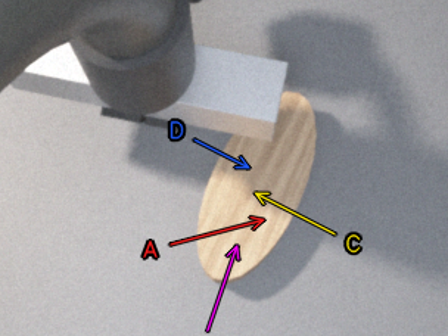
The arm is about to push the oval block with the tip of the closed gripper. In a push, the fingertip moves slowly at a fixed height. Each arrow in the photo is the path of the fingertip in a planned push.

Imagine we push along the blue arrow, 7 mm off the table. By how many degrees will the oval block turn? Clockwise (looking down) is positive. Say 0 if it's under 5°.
13
